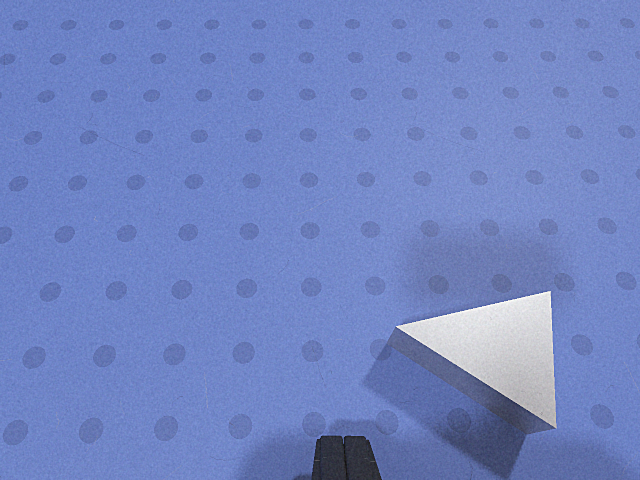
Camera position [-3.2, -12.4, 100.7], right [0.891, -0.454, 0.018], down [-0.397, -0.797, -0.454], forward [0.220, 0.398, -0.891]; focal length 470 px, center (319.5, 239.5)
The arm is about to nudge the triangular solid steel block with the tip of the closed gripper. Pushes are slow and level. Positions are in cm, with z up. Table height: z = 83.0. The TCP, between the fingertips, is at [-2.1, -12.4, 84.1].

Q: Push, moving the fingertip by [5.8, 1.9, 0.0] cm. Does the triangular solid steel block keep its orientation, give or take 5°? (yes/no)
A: no

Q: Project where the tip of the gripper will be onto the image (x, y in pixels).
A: [456, 330]
